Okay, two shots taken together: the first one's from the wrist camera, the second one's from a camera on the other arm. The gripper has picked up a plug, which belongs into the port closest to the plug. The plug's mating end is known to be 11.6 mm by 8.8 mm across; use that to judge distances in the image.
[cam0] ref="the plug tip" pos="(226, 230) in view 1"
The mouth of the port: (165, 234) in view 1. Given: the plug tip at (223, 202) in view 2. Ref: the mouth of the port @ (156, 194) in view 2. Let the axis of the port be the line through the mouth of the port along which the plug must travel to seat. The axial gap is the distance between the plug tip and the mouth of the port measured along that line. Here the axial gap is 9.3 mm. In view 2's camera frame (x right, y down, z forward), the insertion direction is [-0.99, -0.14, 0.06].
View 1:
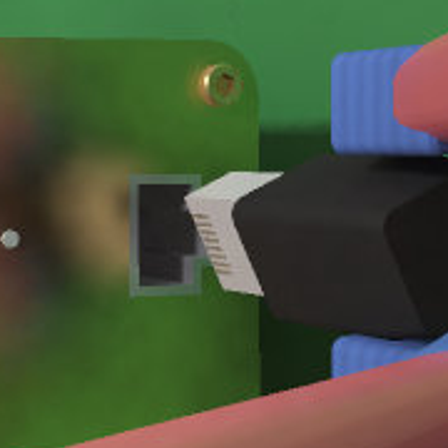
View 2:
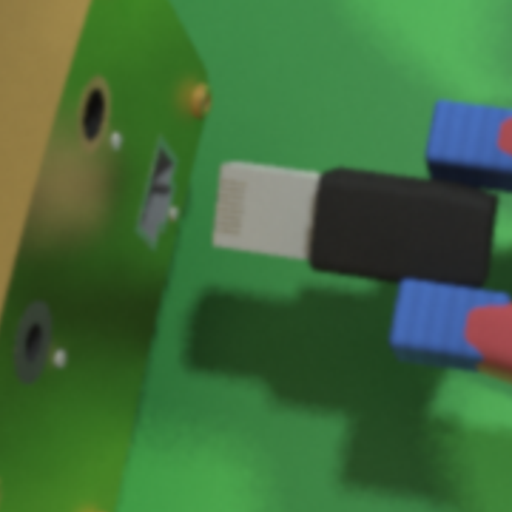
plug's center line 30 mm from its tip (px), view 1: (392, 245)
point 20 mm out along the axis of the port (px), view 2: (289, 213)
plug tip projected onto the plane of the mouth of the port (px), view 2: (163, 194)
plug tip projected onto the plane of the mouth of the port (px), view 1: (185, 226)
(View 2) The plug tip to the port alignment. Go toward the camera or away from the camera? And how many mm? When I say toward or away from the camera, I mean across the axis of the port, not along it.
toward, 2.8 mm
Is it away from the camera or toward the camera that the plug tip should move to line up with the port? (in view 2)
toward
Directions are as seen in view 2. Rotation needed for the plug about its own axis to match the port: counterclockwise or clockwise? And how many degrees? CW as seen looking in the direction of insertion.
clockwise, 25 degrees
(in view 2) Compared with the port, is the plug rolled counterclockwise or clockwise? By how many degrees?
counterclockwise, 25 degrees
